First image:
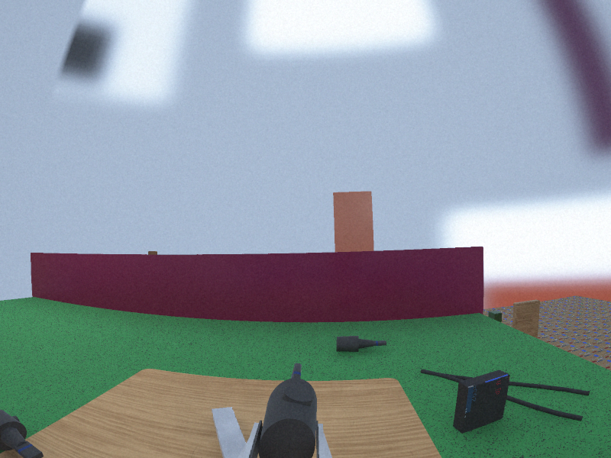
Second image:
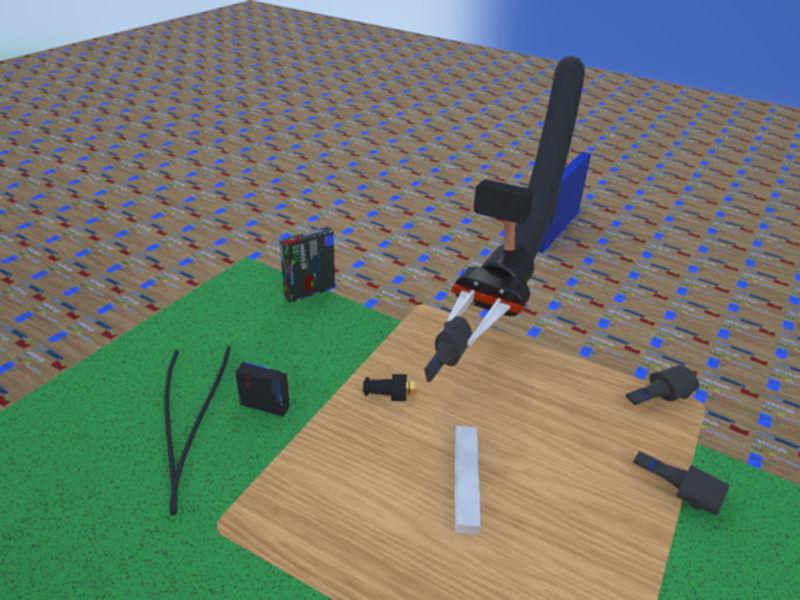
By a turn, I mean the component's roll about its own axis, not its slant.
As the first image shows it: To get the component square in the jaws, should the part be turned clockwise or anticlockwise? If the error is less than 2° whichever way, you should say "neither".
Anticlockwise
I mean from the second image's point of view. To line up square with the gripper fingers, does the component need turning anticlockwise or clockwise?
Clockwise
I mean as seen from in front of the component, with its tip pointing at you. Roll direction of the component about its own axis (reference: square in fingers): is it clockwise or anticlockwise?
Anticlockwise
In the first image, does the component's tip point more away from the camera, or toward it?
Away
